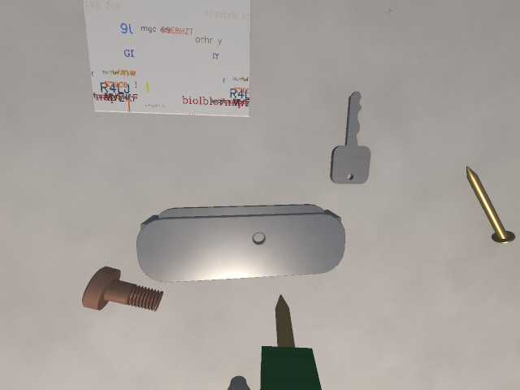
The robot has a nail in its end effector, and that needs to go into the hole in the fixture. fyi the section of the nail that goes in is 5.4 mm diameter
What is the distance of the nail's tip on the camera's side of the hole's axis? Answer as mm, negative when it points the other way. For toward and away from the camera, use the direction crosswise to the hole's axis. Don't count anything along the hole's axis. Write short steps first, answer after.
Tip at (280, 295), hole at (259, 238)
Gap along the axis ≈ 34.2 mm
Pushed straight in, it lands at (269, 257)
Its miss has a component of 21.0 px away from the camera
Scale that way ≈ 1.7 px/mm
Offset = 21.0 / 1.7 = 12.4 mm
So: -12.4
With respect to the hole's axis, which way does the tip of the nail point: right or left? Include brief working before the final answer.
Tip at (280, 295)
20 mm back along its center line: (285, 336)
If it were straight, that would be at (292, 333)
The difference has a component of 7.7 px left
At about 3.12 px/mm, that's 7.7 / 3.12 = 2.5 mm
Its back end leans asin(2.5 / 20) = 7° that way, so its tip points right
So: Right
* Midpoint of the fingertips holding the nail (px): (283, 380)
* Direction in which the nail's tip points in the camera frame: [0.02, -0.22, 0.97]
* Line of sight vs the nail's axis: 37 deg
